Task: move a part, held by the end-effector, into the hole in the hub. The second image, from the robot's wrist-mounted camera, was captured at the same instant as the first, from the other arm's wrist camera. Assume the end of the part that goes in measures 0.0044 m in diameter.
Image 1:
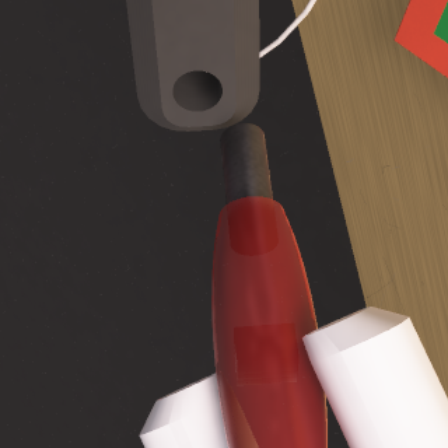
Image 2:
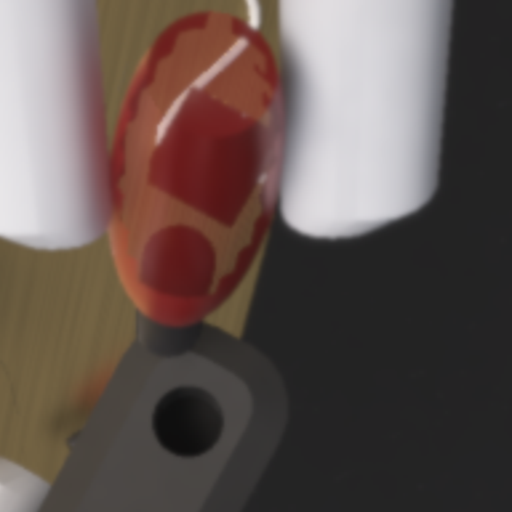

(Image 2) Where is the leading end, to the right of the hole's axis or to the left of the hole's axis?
Left
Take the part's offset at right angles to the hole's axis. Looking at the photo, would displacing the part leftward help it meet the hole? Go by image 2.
No
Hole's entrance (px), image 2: [187, 421]
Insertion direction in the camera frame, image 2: [0.00, -0.09, 1.00]
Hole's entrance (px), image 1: [197, 91]
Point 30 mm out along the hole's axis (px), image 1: [209, 336]
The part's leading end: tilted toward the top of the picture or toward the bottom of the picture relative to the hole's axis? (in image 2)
Down
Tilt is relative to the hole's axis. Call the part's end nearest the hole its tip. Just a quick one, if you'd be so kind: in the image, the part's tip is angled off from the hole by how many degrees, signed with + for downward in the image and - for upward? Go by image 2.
+11°
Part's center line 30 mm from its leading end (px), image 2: [201, 135]
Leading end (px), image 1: [242, 136]
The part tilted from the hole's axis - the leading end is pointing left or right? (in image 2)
Left
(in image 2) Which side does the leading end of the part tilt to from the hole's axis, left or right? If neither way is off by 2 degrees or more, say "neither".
Left
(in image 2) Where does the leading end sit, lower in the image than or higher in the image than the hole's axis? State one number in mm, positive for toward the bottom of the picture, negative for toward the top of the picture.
-6.1
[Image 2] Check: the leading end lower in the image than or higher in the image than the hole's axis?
Higher
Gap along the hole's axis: 1.4 mm
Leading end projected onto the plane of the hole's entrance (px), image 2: [168, 328]
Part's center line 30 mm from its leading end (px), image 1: [276, 427]
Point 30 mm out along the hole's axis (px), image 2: [180, 381]
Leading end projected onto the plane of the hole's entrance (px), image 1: [241, 128]
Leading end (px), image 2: [168, 326]
